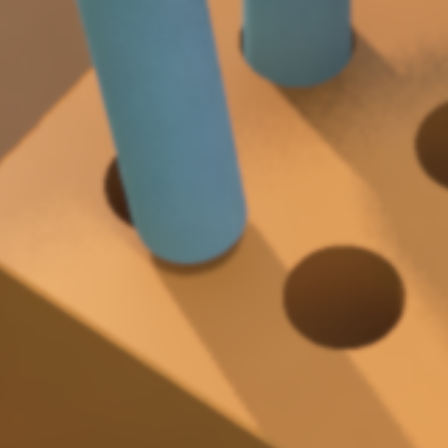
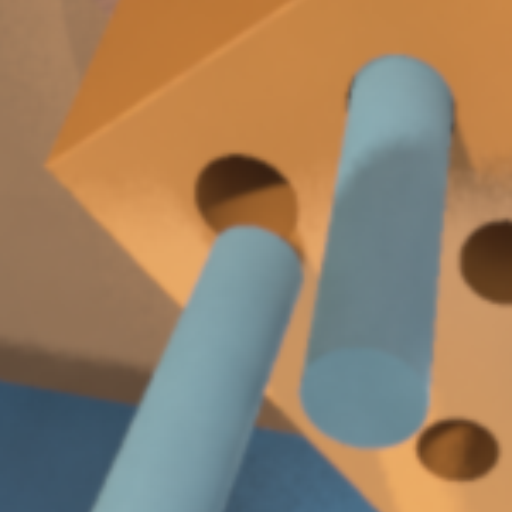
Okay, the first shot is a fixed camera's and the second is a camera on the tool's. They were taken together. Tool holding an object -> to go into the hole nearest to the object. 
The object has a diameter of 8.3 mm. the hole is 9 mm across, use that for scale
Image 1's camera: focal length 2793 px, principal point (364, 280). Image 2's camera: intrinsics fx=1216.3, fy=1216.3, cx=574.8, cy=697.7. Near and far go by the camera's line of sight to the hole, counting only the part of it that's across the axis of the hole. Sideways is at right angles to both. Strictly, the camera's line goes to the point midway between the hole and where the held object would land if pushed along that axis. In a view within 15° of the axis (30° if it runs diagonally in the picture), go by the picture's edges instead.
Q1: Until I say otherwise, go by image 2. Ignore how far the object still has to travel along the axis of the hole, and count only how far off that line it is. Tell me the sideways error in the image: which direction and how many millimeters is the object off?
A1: Right, 2 mm
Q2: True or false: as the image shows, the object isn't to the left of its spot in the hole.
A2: True
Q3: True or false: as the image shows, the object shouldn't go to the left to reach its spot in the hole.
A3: False
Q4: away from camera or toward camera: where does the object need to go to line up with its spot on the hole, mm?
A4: toward camera, 4 mm
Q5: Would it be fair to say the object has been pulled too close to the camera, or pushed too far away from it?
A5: pushed
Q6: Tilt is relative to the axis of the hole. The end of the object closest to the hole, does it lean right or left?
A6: It leans right.
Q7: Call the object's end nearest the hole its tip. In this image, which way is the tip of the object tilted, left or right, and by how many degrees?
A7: Right, 5 degrees
